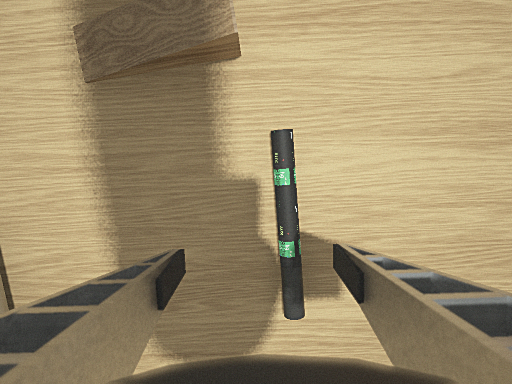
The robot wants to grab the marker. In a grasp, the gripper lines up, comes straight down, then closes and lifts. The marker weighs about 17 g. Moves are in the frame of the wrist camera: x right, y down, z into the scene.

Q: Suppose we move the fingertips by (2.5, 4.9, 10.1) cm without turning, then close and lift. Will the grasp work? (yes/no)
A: yes

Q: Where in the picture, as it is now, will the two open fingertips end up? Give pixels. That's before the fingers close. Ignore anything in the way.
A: (246, 295) and (332, 292)
